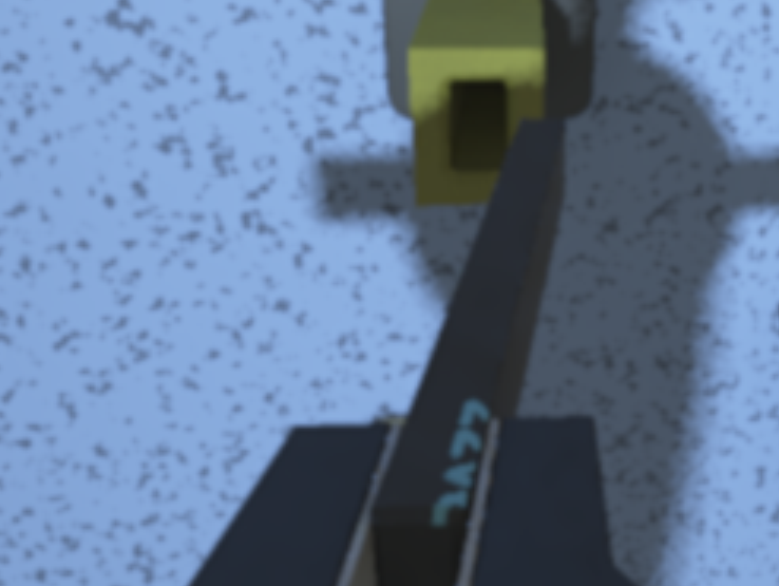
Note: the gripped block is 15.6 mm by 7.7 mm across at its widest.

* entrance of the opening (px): [478, 129]
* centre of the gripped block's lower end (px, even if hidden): [543, 157]
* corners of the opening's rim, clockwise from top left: [446, 81], [508, 81], [509, 174], [449, 176]
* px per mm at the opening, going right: 5.9
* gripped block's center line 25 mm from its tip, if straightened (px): [547, 229]
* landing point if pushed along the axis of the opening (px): [542, 139]
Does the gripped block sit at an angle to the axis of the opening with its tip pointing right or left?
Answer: right
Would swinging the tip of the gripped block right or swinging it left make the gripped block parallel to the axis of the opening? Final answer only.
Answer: left
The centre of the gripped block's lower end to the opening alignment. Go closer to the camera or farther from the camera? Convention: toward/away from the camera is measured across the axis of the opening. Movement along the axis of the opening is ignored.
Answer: closer
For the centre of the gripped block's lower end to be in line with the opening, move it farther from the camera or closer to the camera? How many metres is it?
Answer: 0.002 m closer
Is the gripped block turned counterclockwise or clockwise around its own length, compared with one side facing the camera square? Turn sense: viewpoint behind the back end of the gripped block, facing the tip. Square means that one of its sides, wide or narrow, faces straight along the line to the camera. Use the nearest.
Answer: counterclockwise
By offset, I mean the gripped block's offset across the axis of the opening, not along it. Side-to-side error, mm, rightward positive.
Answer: 11 mm
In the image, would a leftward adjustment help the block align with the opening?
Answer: Yes
